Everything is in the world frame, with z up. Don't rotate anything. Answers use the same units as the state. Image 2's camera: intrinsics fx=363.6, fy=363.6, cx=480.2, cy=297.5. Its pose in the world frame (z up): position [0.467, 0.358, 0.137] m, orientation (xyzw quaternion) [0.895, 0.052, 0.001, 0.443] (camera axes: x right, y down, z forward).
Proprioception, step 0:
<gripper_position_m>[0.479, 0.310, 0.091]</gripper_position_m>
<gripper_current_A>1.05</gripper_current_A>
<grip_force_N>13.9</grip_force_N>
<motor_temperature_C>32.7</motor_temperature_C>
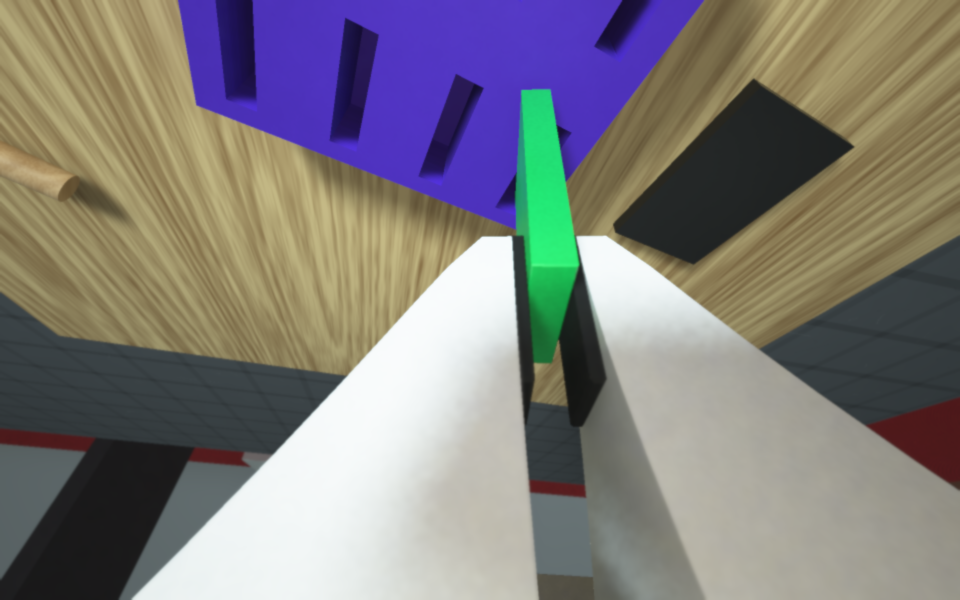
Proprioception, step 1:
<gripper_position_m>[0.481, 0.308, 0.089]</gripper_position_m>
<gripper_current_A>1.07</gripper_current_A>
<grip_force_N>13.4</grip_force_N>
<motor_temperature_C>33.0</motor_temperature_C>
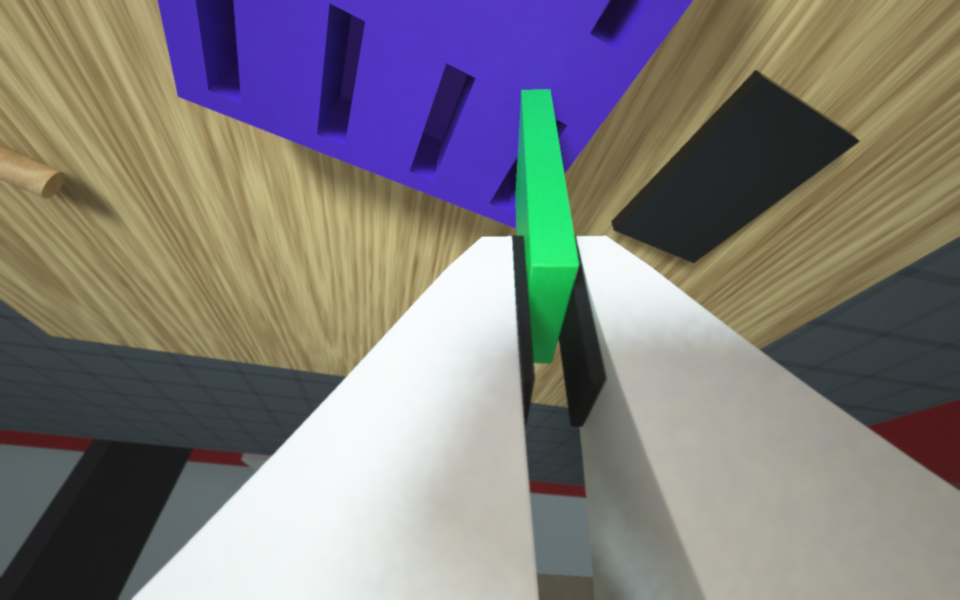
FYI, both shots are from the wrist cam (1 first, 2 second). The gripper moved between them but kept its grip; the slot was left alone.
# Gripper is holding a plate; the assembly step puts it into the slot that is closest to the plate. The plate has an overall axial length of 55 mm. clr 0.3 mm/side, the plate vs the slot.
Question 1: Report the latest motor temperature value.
33.0 C
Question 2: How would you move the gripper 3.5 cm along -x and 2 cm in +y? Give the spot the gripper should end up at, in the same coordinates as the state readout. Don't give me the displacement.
[0.446, 0.328, 0.089]
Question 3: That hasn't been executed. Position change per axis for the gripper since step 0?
[0.002, -0.002, -0.002]
